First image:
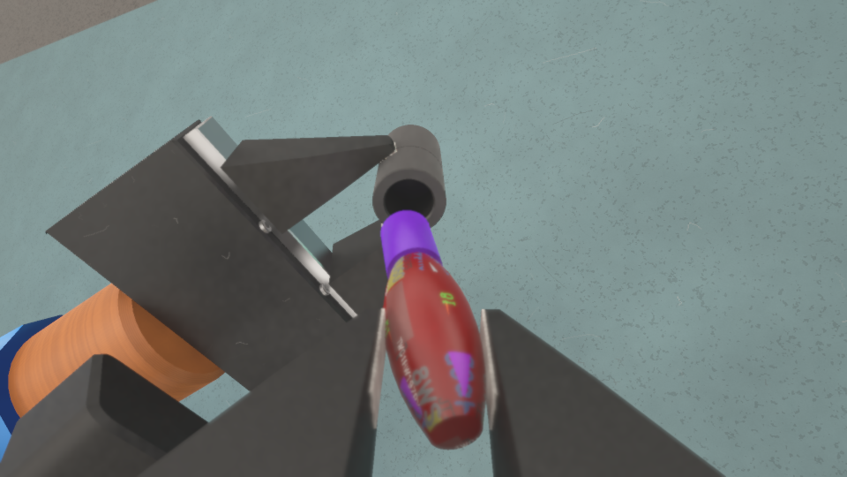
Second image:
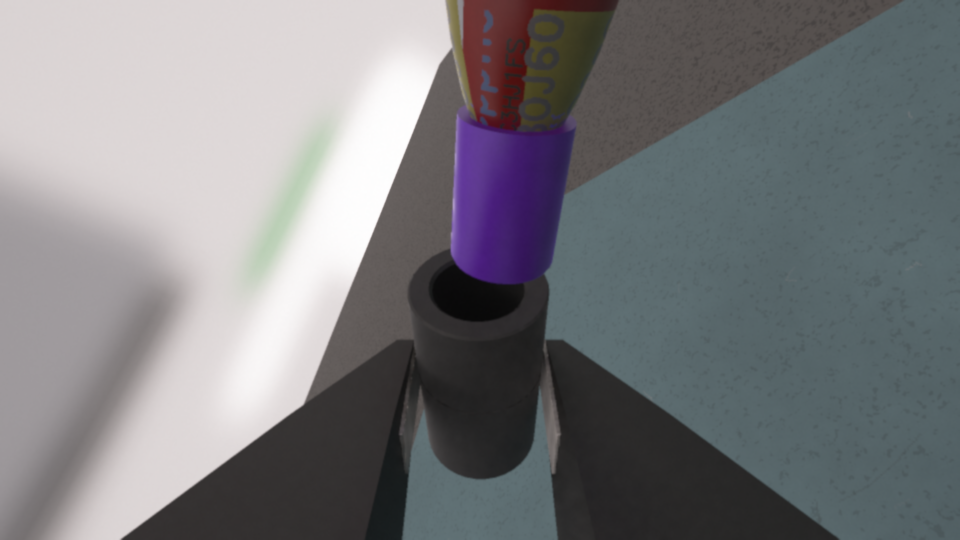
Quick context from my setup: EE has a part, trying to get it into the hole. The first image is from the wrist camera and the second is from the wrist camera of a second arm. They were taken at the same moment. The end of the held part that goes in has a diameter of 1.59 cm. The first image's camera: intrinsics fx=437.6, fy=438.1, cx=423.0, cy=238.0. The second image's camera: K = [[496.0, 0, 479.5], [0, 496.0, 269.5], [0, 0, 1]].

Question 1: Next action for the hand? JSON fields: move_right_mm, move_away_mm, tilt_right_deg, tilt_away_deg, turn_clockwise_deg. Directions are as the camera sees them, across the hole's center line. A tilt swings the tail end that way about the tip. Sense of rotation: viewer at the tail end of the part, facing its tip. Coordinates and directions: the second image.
{"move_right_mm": -3.8, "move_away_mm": 3.7, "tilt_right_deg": -5, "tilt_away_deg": -8, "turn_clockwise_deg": 0}
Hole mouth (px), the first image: (409, 202)
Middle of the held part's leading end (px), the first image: (405, 231)
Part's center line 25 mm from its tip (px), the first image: (416, 278)
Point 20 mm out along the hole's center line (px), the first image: (408, 234)
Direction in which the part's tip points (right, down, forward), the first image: [-0.16, -0.53, 0.83]
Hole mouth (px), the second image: (478, 285)
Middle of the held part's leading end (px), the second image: (501, 256)
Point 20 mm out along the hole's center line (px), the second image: (476, 186)
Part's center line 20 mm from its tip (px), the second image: (515, 130)
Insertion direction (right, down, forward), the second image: [0.01, 0.76, 0.65]
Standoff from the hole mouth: 9.6 mm
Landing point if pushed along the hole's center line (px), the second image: (500, 300)
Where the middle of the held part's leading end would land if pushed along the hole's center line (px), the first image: (405, 216)
